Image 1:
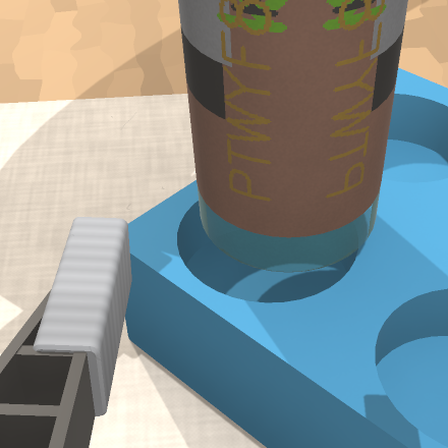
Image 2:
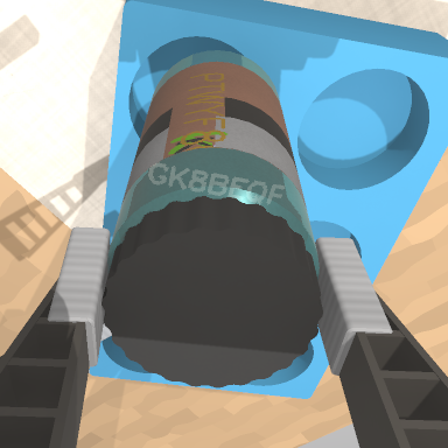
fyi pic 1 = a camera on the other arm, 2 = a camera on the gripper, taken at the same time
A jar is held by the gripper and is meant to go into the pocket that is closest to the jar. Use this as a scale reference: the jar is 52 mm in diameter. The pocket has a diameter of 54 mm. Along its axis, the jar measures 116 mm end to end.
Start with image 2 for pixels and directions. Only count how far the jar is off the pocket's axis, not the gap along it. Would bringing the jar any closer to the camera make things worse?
No
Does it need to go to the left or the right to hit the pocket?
left
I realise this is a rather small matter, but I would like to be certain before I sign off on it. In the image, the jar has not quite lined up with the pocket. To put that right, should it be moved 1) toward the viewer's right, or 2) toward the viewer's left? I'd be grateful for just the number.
2
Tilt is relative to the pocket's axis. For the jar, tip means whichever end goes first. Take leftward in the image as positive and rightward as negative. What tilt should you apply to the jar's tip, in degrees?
4°
